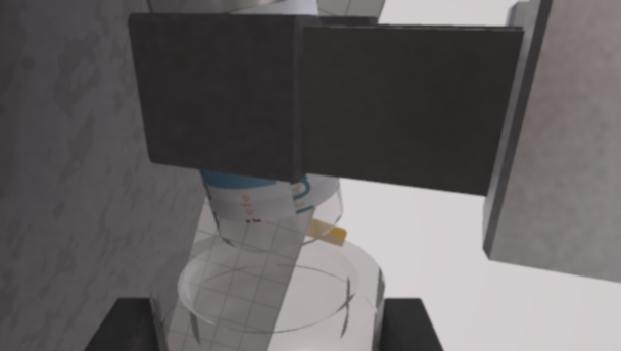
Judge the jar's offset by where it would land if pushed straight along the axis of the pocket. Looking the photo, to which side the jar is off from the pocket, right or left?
Right

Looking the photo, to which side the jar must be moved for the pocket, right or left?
Left

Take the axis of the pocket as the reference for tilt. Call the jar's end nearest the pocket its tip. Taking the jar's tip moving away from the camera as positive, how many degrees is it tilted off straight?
2°

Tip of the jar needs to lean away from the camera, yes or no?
No

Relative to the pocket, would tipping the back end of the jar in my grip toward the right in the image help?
Yes

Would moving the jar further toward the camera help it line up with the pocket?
Yes
